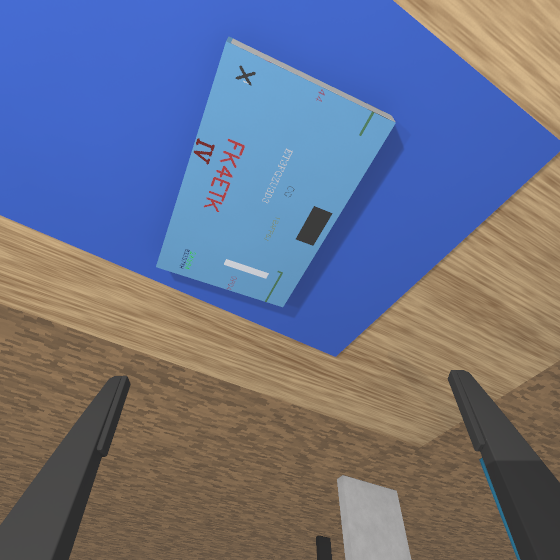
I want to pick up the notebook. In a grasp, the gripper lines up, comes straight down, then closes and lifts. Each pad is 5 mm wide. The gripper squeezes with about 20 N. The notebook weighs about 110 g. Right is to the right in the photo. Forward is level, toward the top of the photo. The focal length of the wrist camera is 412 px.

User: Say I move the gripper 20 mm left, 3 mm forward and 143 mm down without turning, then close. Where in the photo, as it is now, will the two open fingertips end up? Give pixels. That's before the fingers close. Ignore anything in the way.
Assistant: (161, 178) and (340, 174)

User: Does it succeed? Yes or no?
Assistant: No
